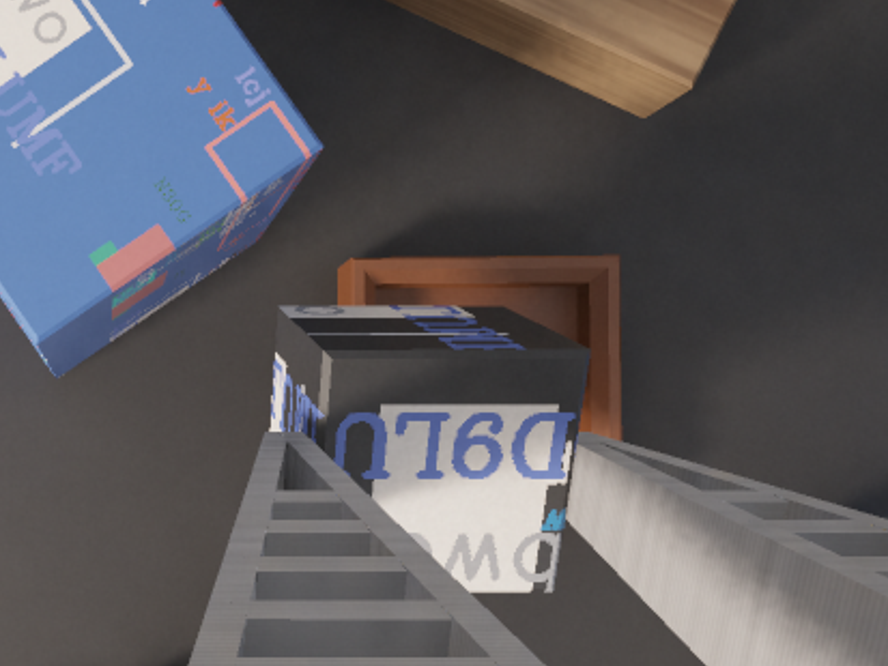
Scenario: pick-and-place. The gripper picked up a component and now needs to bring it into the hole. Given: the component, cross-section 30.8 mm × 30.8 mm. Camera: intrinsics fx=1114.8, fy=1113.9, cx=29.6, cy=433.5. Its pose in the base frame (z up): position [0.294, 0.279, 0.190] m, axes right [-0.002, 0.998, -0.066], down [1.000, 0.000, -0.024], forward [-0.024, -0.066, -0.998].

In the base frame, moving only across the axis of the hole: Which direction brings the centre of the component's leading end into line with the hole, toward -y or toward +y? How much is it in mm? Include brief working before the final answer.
Move toward the bottom of the picture ≈ -0.7 mm, along [0.98, 0.18, 0.00]
Move away from the viewer ≈ 21.3 mm, along [-0.18, 0.98, 0.00]
y: -0.7 × 0.18 + 21.3 × 0.98 = 20.7 mm
Answer: 20.7 mm +y
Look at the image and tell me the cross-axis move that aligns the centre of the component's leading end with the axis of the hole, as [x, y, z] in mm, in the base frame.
[-4.6, 20.8, 0.0]
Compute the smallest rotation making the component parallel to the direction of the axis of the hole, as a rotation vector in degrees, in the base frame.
[3, -19, 0]
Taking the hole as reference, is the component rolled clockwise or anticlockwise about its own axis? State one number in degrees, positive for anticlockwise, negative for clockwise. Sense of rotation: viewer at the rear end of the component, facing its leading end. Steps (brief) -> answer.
Across its leading end, its midline runs from (369,506) to (387,311)
Matched to the hole, that would run from (370,506) to (387,311)
So it's rolled about 0°
Answer: 0
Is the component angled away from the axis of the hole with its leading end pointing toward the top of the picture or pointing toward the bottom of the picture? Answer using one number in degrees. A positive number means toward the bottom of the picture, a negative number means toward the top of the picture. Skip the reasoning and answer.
-19
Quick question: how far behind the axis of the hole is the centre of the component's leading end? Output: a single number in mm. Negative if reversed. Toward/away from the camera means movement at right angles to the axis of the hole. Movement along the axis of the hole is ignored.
-21.3
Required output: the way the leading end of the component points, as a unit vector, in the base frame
[-0.32, -0.05, -0.94]
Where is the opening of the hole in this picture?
(486,387)
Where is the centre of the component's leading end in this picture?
(378,411)
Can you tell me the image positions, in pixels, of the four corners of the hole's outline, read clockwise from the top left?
(377,282), (595,280), (597,493), (378,492)
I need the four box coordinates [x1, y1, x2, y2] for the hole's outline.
[377, 280, 597, 493]
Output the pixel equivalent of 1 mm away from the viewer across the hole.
6.5
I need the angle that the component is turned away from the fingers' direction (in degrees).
0
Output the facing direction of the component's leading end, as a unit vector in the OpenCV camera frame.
[0.01, -0.30, 0.95]
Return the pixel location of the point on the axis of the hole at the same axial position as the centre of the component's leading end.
(527,379)
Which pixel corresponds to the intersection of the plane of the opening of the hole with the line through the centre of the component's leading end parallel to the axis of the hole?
(351,416)
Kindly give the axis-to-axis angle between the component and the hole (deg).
19
